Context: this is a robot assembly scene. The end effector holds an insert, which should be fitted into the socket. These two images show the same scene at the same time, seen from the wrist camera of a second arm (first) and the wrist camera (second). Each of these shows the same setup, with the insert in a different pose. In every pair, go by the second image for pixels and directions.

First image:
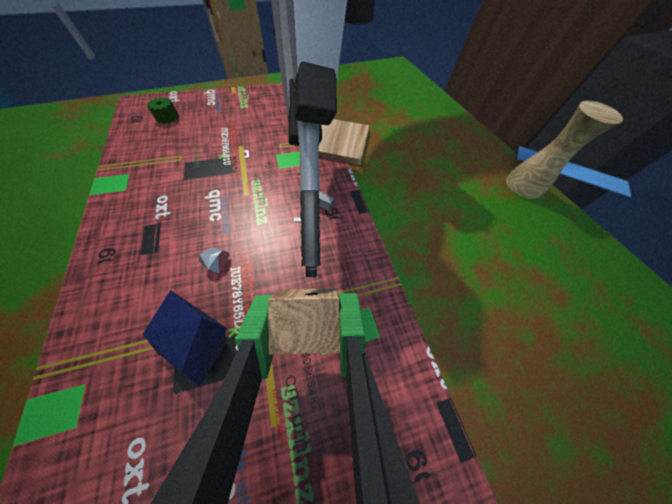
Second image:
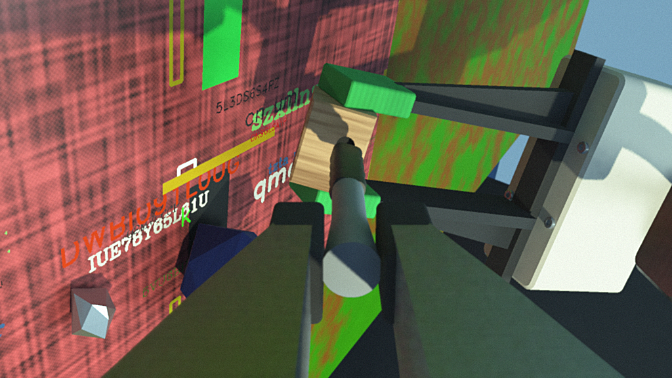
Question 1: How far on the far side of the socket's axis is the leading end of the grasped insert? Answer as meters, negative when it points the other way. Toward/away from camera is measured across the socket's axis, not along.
0.0000

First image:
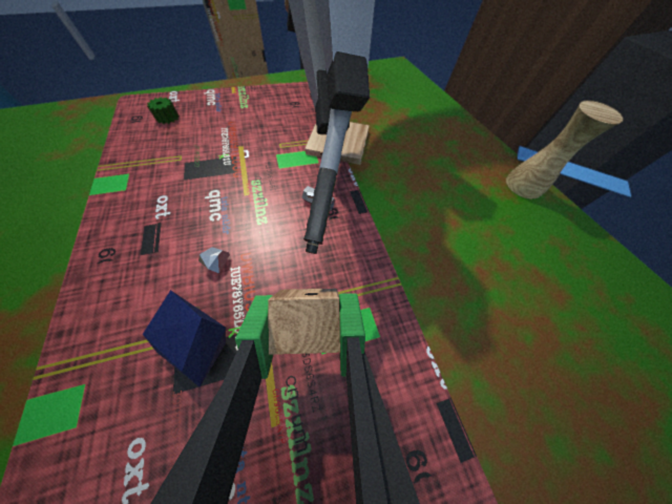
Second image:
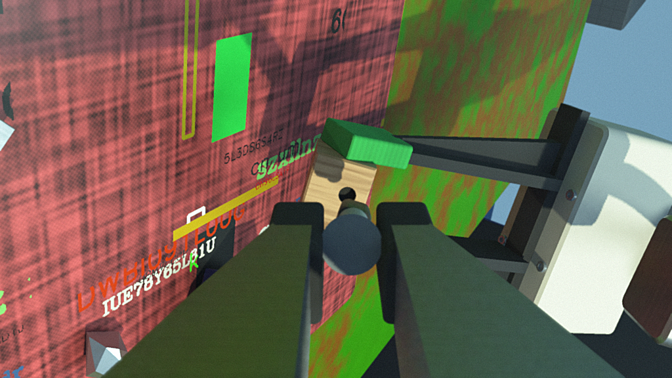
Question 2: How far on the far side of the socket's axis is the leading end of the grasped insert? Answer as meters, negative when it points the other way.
0.0005

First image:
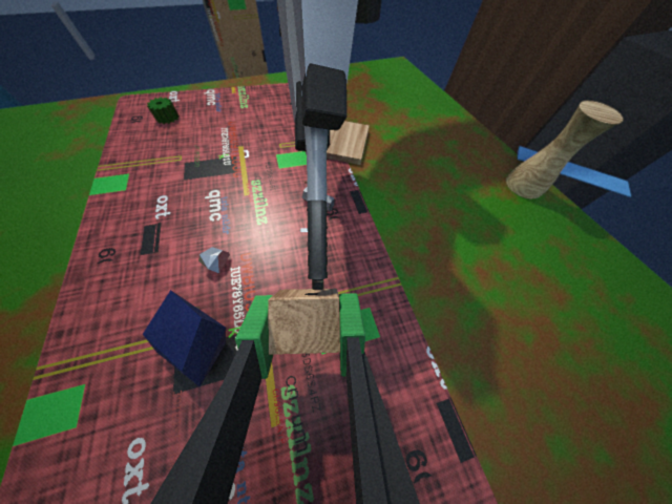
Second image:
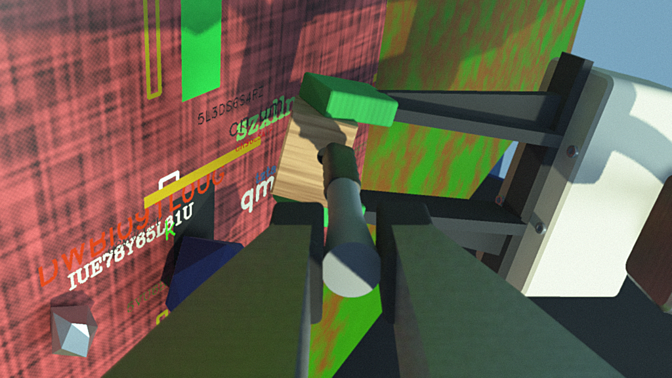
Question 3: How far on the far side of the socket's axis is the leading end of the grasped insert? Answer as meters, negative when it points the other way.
-0.0022

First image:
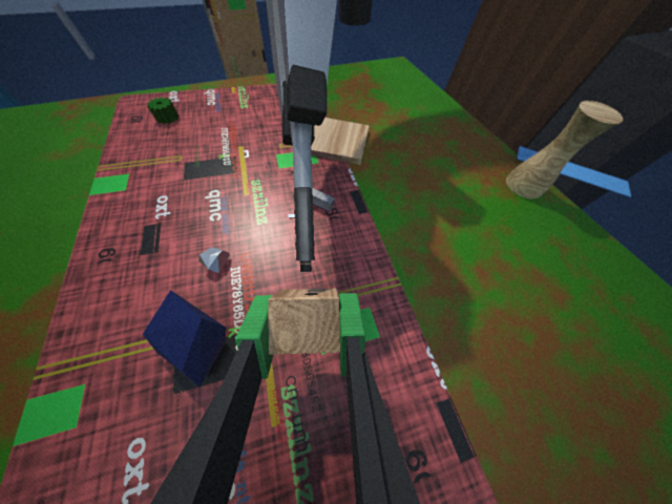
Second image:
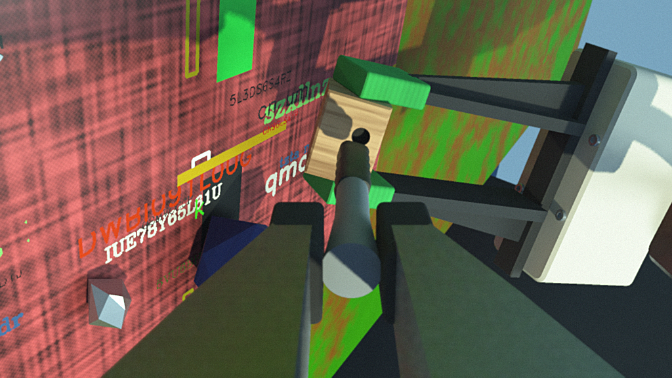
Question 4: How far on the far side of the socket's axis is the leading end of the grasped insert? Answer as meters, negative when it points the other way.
0.0015
